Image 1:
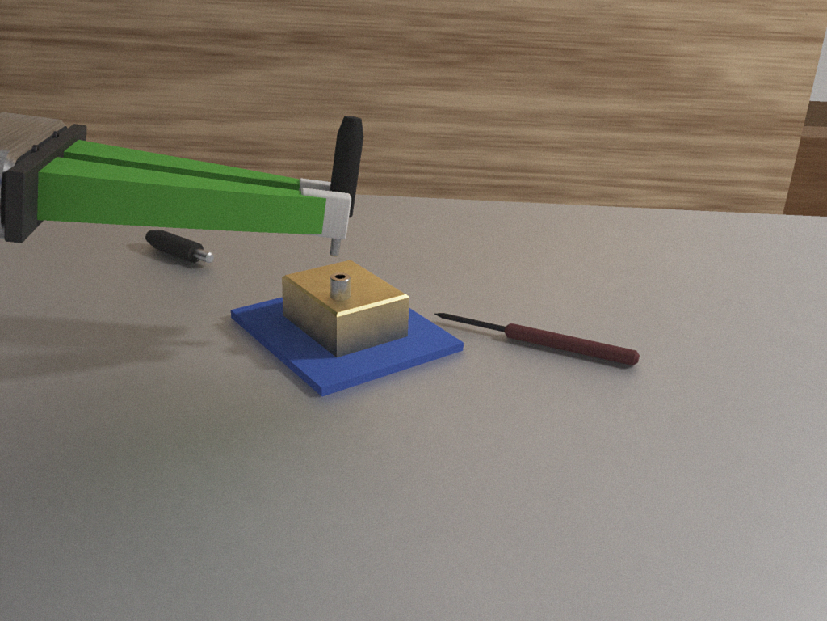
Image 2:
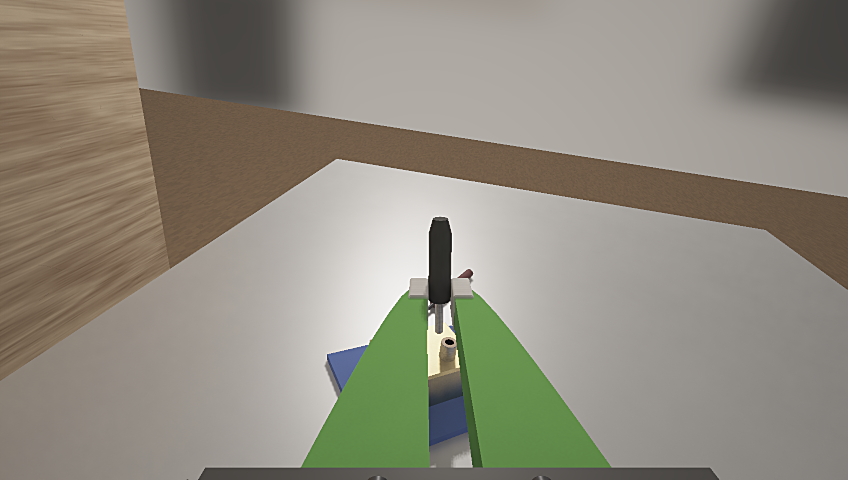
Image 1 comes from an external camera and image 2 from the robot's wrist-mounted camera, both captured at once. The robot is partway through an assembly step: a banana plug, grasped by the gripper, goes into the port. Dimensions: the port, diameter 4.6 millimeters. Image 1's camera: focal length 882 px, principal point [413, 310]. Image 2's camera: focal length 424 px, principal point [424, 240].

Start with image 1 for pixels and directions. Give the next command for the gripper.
Swing the banana plug's back end 7 deg to the left and 7 deg nearer to the camera, pivoting on its leading end. Move the banana plug 0.003 m to the right and 0.006 m nearer to the camera. Then guide it straight in.
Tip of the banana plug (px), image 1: [334, 255]
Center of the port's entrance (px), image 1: [340, 276]
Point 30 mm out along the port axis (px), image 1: [340, 208]
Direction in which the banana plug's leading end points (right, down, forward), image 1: [-0.16, 0.94, 0.31]
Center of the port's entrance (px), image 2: [449, 342]
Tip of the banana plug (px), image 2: [439, 332]
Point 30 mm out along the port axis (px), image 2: [458, 291]
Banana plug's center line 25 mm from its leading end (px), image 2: [439, 285]
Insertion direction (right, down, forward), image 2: [-0.11, 0.89, 0.44]
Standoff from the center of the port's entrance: 0.007 m
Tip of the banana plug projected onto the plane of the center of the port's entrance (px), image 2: [437, 343]
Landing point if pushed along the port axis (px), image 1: [334, 270]
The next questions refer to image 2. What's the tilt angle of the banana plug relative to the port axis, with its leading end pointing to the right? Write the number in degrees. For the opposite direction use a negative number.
8
